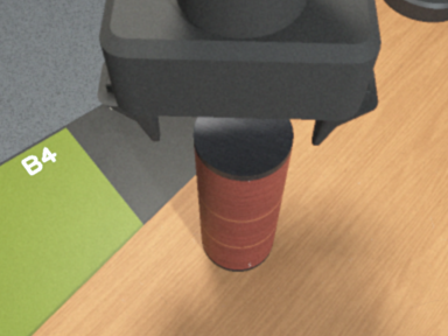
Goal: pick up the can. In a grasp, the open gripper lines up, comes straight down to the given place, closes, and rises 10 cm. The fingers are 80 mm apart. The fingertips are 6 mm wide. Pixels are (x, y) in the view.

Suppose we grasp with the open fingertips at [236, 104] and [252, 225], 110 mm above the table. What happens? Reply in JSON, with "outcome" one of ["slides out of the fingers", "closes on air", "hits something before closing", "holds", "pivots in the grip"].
{"outcome": "holds"}
